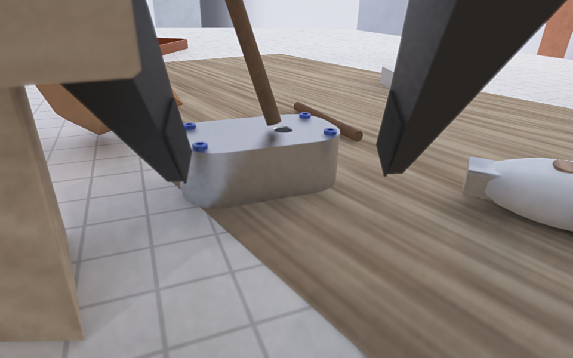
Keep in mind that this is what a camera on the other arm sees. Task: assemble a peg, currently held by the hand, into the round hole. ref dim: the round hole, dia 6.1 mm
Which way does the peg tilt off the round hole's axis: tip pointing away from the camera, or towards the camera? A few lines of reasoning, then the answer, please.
If it were straight, the peg would be seen about 73° from end-on
It's seen about 78° from end-on
Its rear end leans 78 - 73 = 5° away from the camera, so its tip points towards the camera
So: towards
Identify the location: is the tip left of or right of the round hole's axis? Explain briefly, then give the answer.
Tip at (274, 123), round hole at (283, 129)
Gap along the axis ≈ 2.0 mm
Pushed straight in, it lands at (274, 129)
Its miss has a component of 9.1 px left
Scale that way ≈ 3.09 px/mm
Offset = 9.1 / 3.09 = 2.9 mm
So: left
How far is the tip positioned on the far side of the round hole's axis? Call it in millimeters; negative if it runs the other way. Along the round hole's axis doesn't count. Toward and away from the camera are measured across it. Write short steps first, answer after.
Tip at (274, 123), round hole at (283, 129)
Gap along the axis ≈ 2.0 mm
Pushed straight in, it lands at (274, 129)
Its miss has a component of 0.2 px away from the camera
Scale that way ≈ 0.97 px/mm
Offset = 0.2 / 0.97 = 0.2 mm
So: 0.2
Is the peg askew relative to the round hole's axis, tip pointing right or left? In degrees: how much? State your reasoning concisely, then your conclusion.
Tip at (274, 123)
30 mm back along its center line: (242, 26)
If it were straight, that would be at (275, 21)
The difference has a component of 33.1 px left
At about 3.47 px/mm, that's 33.1 / 3.47 = 9.5 mm
Its rear end leans asin(9.5 / 30) = 18° that way, so its tip points right
So: 18° right
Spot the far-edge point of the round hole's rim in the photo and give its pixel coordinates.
(283, 126)
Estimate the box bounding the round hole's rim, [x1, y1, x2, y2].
[273, 126, 292, 132]
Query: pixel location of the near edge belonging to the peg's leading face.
(273, 124)
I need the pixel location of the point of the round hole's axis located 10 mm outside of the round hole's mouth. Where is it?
(283, 98)
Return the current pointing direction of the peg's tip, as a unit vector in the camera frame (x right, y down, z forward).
[0.30, 0.88, 0.36]
